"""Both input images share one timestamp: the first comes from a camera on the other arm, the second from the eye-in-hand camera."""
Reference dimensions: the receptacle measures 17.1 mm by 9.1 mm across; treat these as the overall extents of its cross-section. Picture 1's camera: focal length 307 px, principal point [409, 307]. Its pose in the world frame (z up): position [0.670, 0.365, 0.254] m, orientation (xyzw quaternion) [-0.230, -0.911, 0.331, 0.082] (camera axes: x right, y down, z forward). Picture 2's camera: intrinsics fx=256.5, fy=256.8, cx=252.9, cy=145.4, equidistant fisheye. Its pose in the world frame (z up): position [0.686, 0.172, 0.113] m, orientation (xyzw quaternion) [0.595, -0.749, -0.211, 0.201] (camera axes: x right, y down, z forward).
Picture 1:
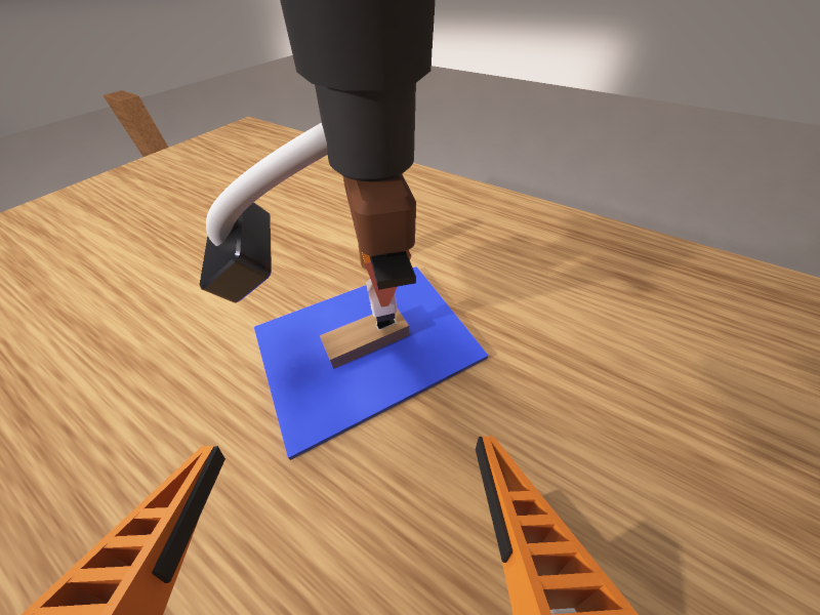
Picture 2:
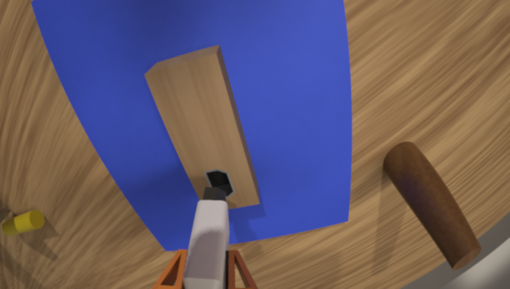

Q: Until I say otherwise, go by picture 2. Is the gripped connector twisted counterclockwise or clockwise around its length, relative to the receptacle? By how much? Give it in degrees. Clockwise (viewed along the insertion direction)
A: 13.7° clockwise

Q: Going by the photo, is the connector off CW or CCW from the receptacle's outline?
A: It's off 13.7° CW.

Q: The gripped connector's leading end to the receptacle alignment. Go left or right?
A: Right

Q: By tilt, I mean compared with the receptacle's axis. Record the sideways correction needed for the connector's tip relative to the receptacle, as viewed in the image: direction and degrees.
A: Left, 2.3°

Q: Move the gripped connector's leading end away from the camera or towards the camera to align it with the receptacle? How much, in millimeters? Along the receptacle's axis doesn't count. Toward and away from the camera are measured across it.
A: 0.6 mm towards
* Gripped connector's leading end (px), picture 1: [385, 316]
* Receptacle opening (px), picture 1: [385, 322]
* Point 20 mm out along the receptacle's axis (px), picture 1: [383, 309]
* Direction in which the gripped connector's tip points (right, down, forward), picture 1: [0.03, 0.61, 0.79]
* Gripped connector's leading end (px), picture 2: [216, 201]
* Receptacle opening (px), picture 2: [220, 184]
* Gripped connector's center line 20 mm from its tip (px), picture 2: [211, 236]
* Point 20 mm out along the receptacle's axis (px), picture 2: [218, 216]
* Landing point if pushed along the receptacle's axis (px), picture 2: [217, 185]
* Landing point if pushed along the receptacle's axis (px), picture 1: [386, 323]
